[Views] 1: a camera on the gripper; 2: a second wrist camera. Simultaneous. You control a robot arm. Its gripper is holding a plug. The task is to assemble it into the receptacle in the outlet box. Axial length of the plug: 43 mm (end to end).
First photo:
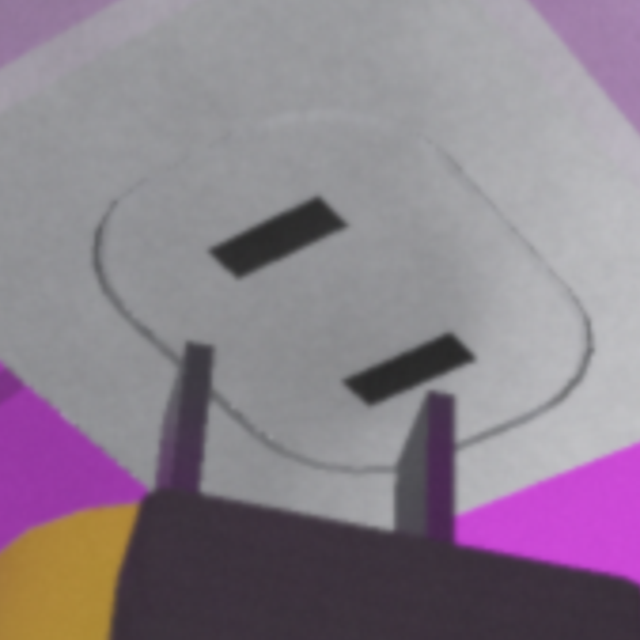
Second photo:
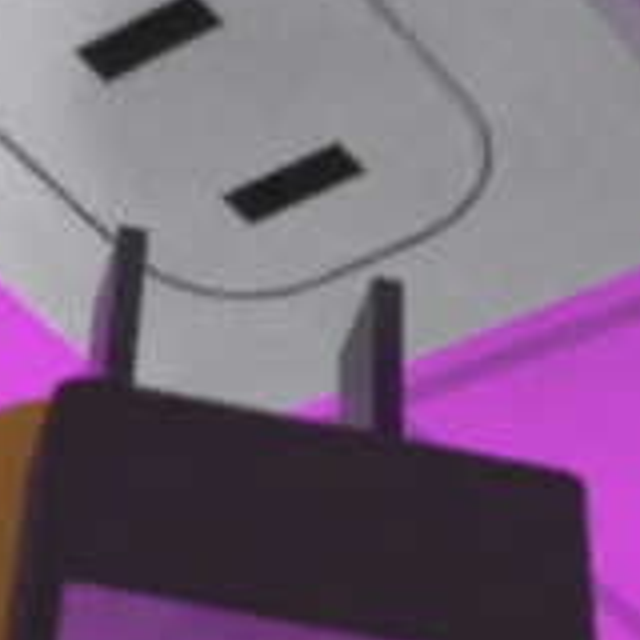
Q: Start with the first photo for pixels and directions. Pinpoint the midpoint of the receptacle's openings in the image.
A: (344, 305)

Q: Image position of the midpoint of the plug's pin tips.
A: (307, 401)

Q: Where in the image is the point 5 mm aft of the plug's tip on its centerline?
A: (303, 475)

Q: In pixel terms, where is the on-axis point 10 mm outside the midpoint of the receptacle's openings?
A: (338, 442)

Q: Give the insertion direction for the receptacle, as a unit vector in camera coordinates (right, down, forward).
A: [0.07, -0.69, 0.72]

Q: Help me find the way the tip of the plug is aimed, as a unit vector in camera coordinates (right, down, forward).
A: [0.07, -0.69, 0.72]

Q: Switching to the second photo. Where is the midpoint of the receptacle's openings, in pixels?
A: (222, 112)

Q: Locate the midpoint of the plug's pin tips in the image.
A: (246, 287)

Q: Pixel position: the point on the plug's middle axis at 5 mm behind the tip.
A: (242, 366)

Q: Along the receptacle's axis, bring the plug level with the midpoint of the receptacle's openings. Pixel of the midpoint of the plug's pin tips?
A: (253, 150)

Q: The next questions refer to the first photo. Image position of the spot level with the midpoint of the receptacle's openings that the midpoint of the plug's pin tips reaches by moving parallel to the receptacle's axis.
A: (315, 271)

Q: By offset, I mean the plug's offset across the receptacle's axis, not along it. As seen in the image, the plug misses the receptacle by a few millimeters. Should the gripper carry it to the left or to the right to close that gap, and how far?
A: To the right, 2 mm

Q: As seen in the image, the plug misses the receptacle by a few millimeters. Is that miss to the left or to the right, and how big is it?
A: To the left, 2 mm

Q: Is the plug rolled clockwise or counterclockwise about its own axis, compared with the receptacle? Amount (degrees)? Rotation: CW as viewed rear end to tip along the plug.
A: counterclockwise, 40°
